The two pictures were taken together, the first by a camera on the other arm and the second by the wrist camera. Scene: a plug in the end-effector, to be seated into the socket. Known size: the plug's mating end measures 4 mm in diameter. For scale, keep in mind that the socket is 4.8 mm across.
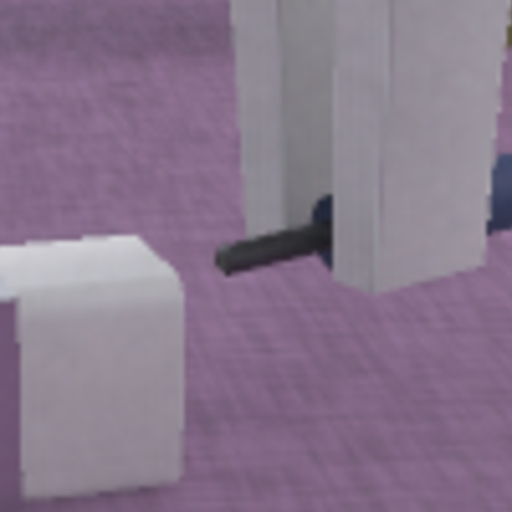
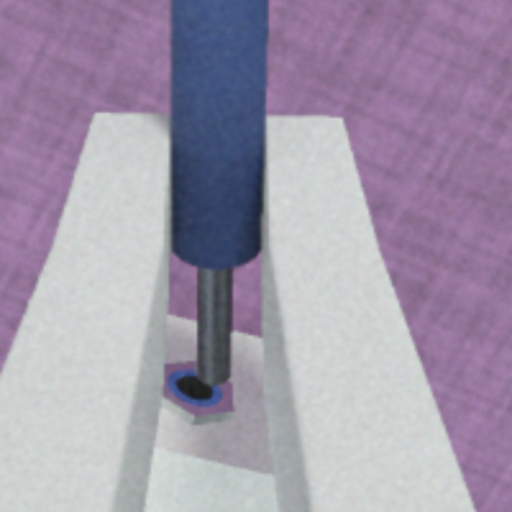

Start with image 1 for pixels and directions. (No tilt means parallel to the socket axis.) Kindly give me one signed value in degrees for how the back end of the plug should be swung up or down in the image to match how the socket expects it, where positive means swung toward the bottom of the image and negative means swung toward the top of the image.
+7°
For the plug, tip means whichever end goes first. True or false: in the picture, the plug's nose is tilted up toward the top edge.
False
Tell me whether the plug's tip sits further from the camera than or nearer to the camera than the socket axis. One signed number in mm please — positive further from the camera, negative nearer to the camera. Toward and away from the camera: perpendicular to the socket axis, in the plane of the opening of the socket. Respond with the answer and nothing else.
-2.8
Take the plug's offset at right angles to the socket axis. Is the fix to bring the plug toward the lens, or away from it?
Away from the lens, 2.8 mm.
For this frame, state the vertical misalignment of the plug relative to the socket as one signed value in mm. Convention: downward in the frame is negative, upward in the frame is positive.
+8.6 mm
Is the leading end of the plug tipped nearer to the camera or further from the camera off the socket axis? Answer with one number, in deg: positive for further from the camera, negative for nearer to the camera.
-15
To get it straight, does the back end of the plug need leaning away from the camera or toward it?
Toward the camera
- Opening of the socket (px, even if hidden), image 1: x=160, y=335
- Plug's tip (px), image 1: x=221, y=261
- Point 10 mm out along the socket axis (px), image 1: x=234, y=328
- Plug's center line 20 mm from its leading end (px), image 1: x=346, y=230
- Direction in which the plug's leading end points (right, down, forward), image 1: [-0.85, 0.28, -0.45]
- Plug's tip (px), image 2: x=213, y=378
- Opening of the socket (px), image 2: x=194, y=388
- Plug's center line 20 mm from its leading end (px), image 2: x=216, y=227
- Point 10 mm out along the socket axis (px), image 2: x=218, y=319
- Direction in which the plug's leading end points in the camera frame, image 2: [-0.01, 0.92, 0.38]
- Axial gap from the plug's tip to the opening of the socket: 8.0 mm
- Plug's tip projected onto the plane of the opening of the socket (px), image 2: x=193, y=434
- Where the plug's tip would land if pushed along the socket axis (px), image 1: x=160, y=267
